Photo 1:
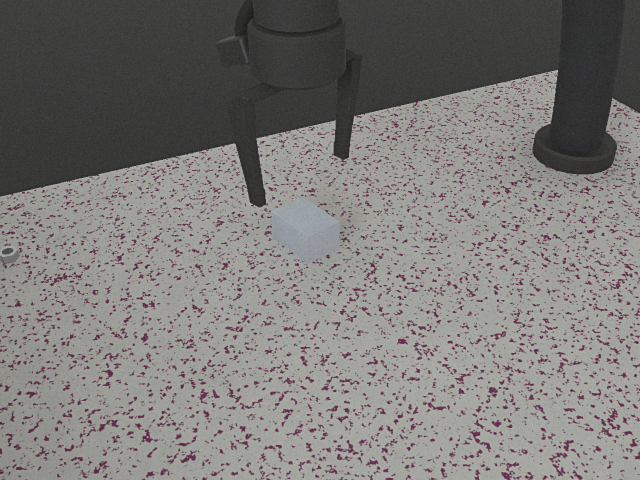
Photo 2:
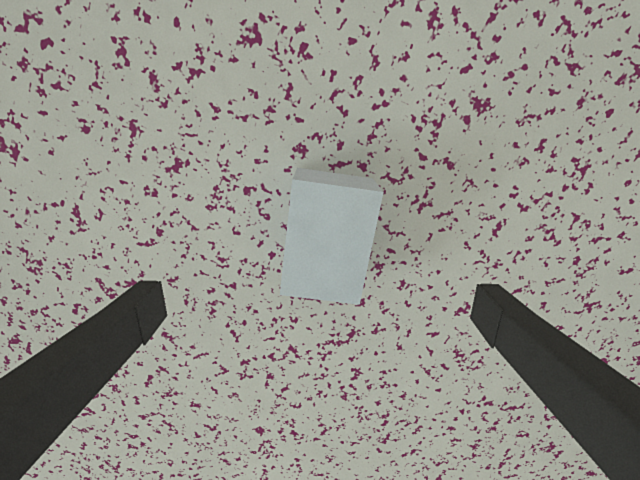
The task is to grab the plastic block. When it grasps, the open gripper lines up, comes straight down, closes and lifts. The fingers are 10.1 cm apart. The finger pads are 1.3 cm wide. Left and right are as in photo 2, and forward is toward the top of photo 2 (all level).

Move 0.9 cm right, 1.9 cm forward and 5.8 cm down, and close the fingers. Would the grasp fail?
No

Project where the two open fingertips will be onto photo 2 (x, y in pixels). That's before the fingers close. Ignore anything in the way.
[231, 198] and [445, 200]

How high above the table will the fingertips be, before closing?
1.7 cm

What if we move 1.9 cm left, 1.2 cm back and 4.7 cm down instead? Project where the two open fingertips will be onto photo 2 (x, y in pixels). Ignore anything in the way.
[173, 267] and [386, 269]

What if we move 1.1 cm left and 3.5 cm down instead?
[175, 255] and [413, 257]

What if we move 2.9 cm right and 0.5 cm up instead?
[250, 307] and [574, 310]

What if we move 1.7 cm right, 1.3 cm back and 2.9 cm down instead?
[239, 287] and [477, 290]

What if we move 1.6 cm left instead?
[116, 298] and [425, 301]

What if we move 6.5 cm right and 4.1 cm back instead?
[358, 393] and [629, 396]
